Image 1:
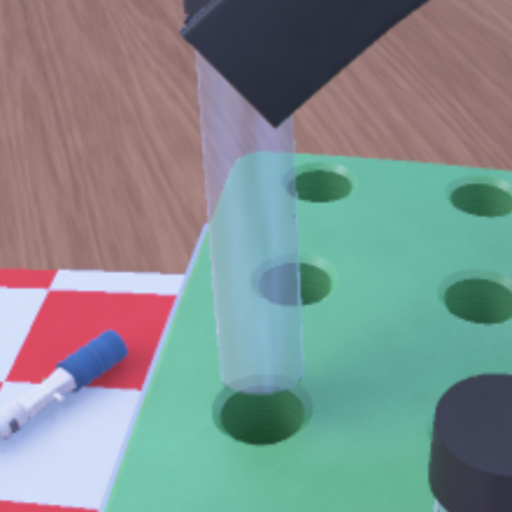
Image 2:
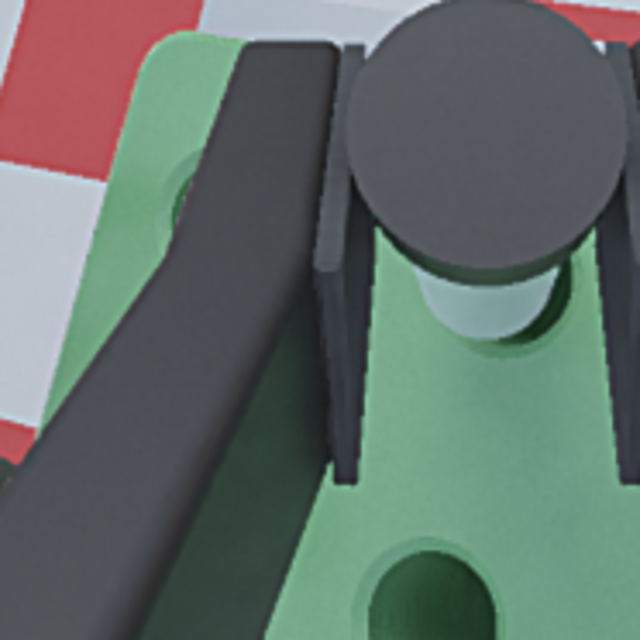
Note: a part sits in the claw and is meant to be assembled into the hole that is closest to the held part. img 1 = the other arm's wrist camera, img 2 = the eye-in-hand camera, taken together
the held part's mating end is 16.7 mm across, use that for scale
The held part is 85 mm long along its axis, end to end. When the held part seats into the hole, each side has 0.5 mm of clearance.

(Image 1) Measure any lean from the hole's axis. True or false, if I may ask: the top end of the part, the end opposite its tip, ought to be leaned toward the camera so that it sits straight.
True
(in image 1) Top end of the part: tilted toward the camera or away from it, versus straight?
Away
